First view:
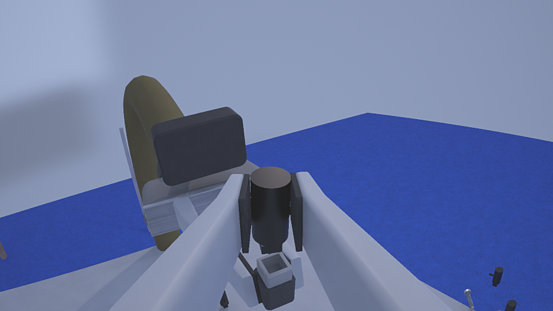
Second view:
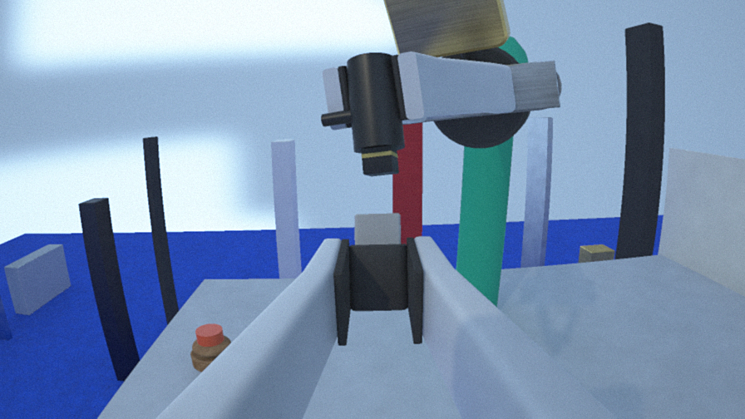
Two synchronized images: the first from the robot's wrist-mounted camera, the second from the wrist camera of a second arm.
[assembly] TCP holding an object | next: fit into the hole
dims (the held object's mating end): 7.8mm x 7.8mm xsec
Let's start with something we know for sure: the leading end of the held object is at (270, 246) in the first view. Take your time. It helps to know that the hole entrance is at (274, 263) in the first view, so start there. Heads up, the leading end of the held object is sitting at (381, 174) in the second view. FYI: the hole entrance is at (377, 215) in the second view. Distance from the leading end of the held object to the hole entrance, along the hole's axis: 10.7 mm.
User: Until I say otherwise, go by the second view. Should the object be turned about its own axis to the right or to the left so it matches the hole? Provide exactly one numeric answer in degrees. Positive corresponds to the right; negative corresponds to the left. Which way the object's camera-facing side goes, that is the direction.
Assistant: +15
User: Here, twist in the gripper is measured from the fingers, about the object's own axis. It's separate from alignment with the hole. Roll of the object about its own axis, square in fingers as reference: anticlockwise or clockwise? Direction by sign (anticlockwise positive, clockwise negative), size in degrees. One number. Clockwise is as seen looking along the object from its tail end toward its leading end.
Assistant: +9
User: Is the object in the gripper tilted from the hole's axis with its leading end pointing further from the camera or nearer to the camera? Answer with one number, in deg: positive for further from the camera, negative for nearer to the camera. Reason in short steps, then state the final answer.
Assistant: Leading end at (381, 174)
30 mm back along its center line: (371, 65)
If it were straight, that would be at (378, 68)
The difference has a component of 3.2 px nearer to the camera
At about 1.45 px/mm, that's 3.2 / 1.45 = 2.2 mm
Its tail end leans asin(2.2 / 30) = 4° that way, so its leading end points further from the camera
=> +4
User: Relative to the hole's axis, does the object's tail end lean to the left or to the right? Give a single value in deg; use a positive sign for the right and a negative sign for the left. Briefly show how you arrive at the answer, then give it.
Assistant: Leading end at (381, 174)
30 mm back along its center line: (371, 65)
If it were straight, that would be at (378, 68)
The difference has a component of 7.0 px to the left
At about 3.64 px/mm, that's 7.0 / 3.64 = 1.9 mm
Its tail end leans asin(1.9 / 30) = 4° that way, so its leading end points to the right
=> -4
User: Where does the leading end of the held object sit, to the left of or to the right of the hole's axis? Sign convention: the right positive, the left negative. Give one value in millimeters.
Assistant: +1.4
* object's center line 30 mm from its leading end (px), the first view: (270, 180)
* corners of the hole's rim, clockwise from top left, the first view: (260, 259), (278, 253), (287, 266), (269, 274)
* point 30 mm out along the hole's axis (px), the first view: (273, 209)
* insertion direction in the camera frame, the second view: [0.02, 1.00, -0.08]
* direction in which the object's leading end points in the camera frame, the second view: [0.09, 1.00, -0.01]
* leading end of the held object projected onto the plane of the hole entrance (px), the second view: (382, 214)
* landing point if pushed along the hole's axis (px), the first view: (270, 263)
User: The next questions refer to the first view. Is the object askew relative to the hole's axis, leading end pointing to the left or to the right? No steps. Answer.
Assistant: left
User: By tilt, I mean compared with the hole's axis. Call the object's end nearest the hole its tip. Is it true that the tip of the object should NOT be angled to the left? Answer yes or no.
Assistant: yes
